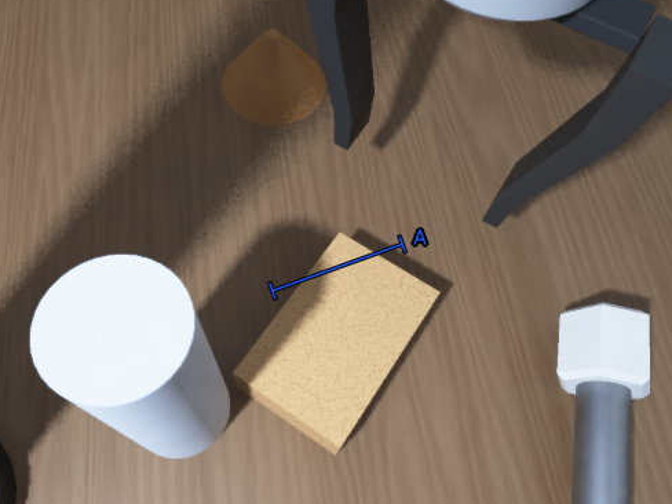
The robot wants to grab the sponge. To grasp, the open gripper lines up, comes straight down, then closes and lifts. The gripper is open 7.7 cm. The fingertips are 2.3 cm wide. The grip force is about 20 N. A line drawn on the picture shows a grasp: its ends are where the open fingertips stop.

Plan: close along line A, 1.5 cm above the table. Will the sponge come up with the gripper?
No.
